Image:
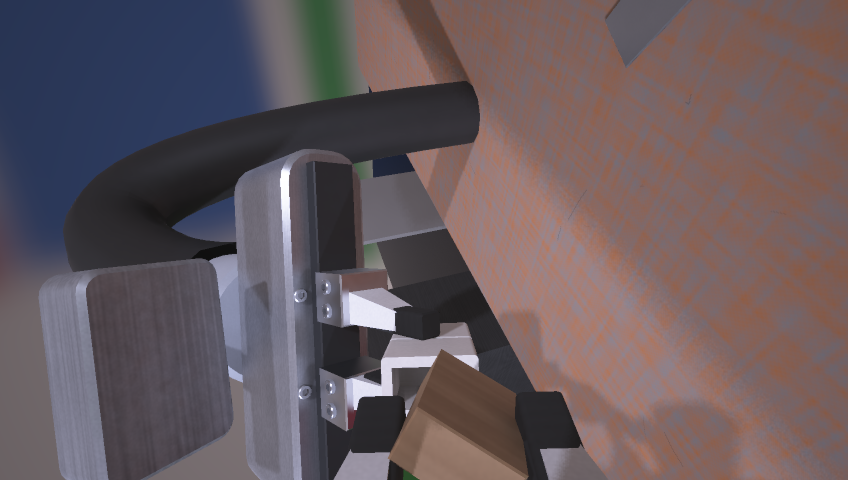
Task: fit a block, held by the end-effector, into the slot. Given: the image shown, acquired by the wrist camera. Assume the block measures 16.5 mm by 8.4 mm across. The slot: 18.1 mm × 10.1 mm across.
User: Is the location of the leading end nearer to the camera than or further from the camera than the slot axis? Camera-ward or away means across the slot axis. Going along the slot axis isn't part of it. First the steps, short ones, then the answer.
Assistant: Leading end at (467,388), slot at (430,388)
Gap along the axis ≈ 16.9 mm
Pushed straight in, it lands at (462,362)
Its miss has a component of 24.4 px nearer to the camera
Scale that way ≈ 4.21 px/mm
Offset = 24.4 / 4.21 = 5.8 mm
So: nearer
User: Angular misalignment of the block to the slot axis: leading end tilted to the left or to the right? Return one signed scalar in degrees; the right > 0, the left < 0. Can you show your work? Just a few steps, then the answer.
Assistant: Leading end at (467,388)
20 mm back along its center line: (460,439)
If it were straight, that would be at (477,438)
The difference has a component of 17.1 px to the left
At about 6.77 px/mm, that's 17.1 / 6.77 = 2.5 mm
Its tail end leans asin(2.5 / 20) = 7° that way, so its leading end points to the right
So: 7
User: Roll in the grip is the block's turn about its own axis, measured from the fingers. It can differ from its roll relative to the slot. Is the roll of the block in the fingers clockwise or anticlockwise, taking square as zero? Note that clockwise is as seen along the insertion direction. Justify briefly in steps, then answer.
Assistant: Across its leading end, its midline runs from (431,366) to (505,411)
Square in the fingers, that would run from (426,387) to (510,389)
So it's rolled about 31° clockwise
So: clockwise
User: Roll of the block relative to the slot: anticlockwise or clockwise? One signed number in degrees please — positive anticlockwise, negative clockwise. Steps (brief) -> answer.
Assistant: Across its leading end, its midline runs from (431,366) to (505,411)
Matched to the slot, that would run from (426,387) to (510,389)
So it's rolled about 32° clockwise
So: -32
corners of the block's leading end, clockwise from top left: (441,348), (515,393), (494,429), (421,384)
